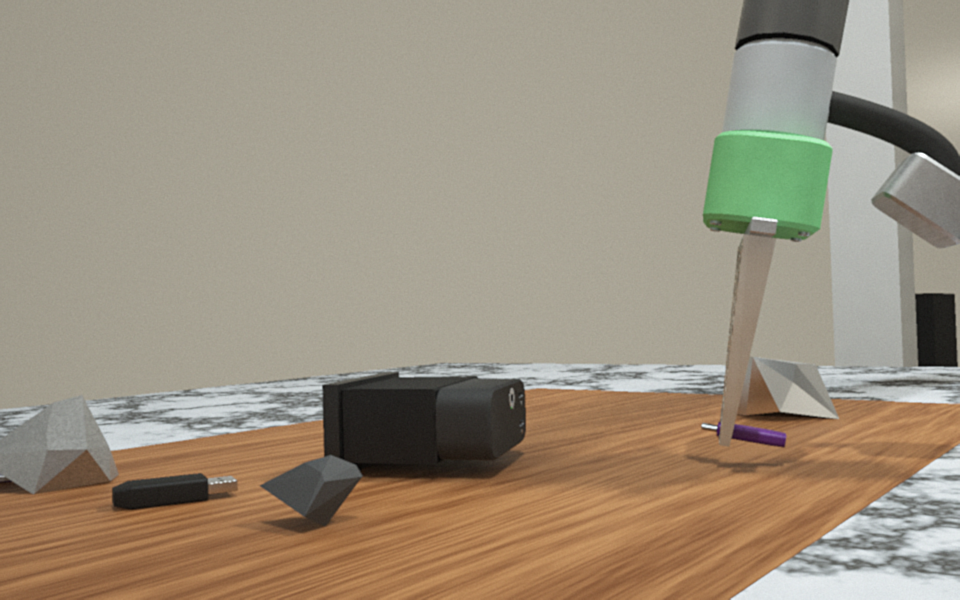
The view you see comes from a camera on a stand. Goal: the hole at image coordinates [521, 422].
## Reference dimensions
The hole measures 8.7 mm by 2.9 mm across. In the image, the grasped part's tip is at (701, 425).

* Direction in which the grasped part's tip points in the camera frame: [-0.95, -0.13, 0.30]
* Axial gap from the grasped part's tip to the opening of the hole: 87.3 mm
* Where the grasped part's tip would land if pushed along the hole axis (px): (518, 424)
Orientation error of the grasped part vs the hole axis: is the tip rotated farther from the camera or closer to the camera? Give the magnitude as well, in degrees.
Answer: Farther, 0.5 degrees
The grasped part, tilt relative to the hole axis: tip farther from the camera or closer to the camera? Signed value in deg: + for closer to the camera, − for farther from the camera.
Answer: -0.5
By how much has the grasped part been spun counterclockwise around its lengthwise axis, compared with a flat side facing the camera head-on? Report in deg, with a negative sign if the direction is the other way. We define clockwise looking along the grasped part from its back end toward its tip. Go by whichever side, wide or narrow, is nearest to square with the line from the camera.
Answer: 7.8
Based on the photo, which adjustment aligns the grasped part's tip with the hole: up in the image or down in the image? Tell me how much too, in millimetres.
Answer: Up, 1.0 mm
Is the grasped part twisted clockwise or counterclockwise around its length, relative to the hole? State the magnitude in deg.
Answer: 0.0 degrees
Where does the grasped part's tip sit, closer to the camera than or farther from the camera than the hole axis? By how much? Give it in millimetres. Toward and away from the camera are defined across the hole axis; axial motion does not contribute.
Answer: Unclear from this view: probably between 12.0 mm closer and 2.0 mm closer. A closer look or another angle would help.
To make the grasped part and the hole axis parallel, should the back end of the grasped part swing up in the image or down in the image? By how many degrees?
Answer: Up, 9.7 degrees
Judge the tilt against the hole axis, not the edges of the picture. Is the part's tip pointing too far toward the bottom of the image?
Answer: No
